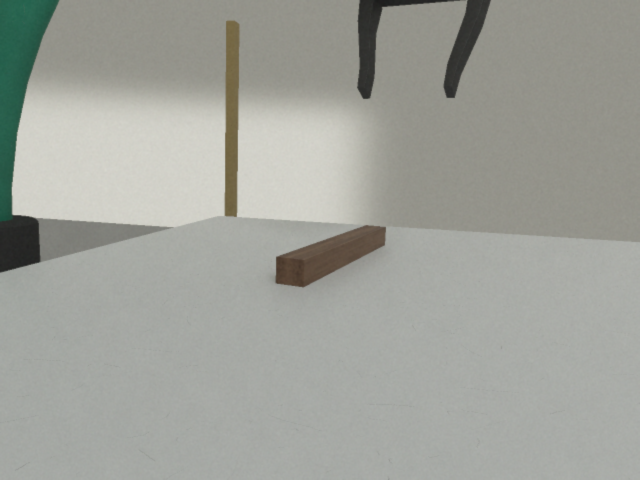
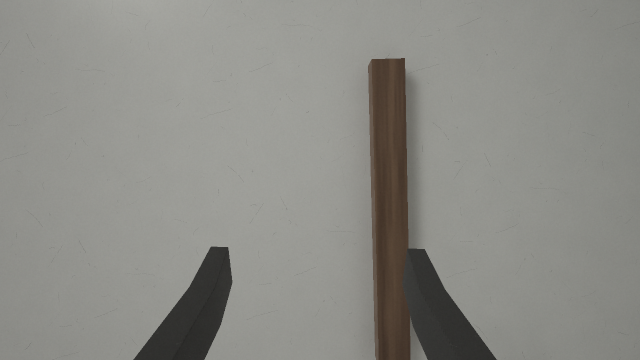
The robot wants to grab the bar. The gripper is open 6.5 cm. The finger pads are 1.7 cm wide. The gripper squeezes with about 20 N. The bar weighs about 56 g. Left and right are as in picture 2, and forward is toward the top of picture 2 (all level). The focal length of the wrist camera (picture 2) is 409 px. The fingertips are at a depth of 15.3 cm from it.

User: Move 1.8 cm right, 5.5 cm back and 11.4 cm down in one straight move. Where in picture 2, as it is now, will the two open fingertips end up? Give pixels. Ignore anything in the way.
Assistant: (296, 301) and (394, 302)

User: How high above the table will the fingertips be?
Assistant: 3.1 cm

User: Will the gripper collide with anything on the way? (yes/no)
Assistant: no

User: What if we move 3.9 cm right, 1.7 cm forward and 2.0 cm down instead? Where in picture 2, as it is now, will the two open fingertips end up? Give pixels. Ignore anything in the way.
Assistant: (332, 211) and (487, 213)

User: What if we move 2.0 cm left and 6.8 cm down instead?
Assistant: (220, 231) and (340, 232)
